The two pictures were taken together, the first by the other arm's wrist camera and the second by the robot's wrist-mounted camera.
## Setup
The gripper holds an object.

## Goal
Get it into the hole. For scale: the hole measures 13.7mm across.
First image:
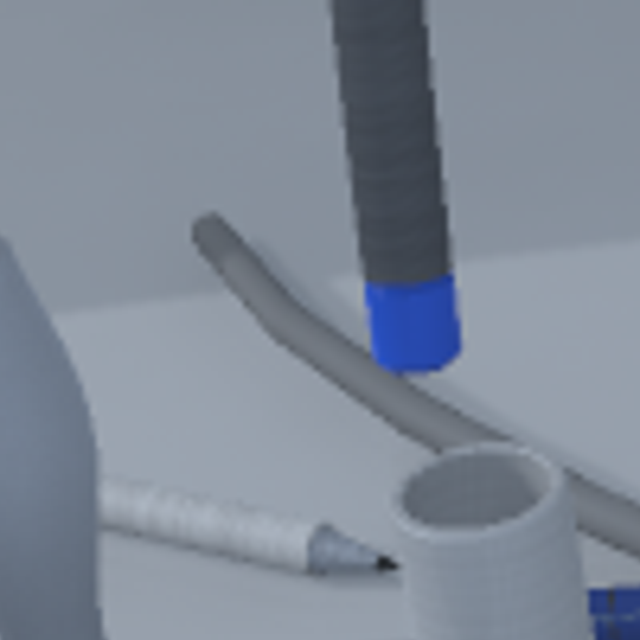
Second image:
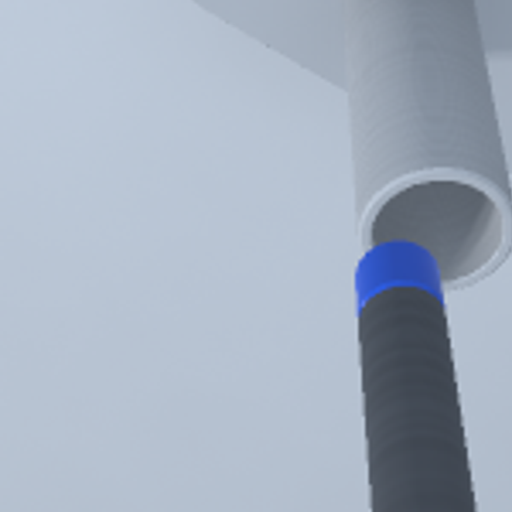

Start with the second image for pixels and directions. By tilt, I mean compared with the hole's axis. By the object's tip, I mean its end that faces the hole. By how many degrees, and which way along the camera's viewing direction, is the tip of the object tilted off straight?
8° away from the camera

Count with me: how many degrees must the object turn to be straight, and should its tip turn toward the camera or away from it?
8 degrees, toward the camera.

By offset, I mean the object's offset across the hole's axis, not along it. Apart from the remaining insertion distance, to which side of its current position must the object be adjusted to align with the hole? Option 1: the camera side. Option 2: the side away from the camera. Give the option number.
2

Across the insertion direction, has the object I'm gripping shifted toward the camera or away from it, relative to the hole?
It has shifted toward the camera.

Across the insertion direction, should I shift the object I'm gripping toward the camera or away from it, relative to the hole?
I should shift it away from the camera.

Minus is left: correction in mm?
4.5 mm

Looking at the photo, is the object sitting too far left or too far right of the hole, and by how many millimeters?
Too far left, 4.5 mm
